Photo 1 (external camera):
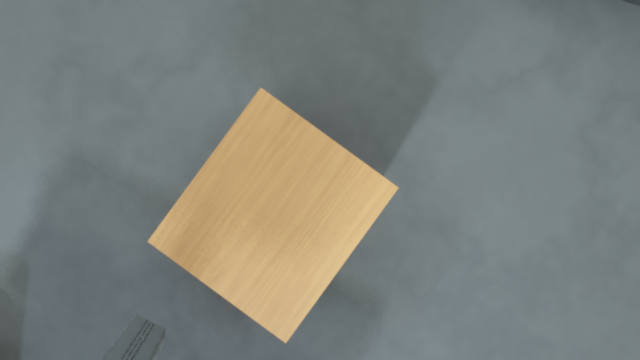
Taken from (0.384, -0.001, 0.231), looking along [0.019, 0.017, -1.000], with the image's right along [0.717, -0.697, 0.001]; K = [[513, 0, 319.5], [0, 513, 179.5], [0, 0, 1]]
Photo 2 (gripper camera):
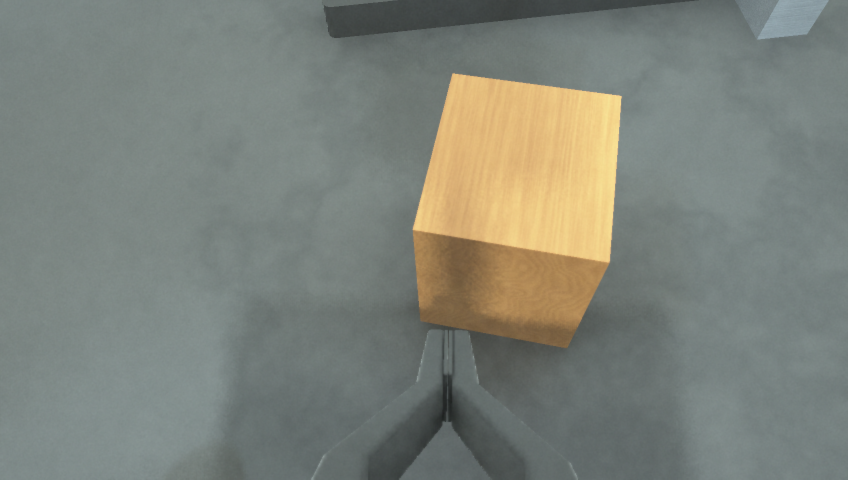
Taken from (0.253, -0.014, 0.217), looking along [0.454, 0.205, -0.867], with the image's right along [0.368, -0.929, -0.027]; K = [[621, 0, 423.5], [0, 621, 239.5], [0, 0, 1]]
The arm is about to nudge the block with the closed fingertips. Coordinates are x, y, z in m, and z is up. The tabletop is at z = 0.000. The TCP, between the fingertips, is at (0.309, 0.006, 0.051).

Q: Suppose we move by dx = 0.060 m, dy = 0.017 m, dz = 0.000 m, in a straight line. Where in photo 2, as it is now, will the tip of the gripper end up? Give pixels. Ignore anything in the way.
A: (463, 172)

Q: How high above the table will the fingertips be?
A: 0.051 m

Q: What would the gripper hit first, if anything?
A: The block
